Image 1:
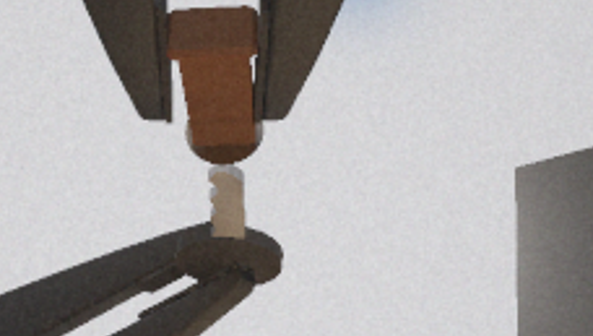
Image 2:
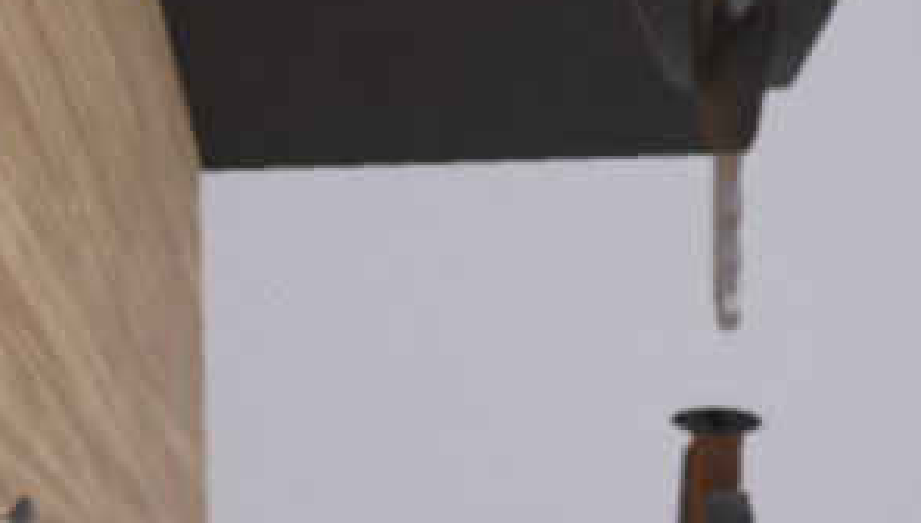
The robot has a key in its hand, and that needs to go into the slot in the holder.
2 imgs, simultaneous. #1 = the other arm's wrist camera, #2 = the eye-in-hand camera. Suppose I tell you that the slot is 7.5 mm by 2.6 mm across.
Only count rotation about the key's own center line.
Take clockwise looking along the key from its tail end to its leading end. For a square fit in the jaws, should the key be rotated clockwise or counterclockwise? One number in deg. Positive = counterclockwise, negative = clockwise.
-16.0

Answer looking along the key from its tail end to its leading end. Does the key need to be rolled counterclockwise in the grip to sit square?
No

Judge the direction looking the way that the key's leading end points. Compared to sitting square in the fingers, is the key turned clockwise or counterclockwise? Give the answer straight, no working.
Counterclockwise

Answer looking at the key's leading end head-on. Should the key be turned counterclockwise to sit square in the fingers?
Yes
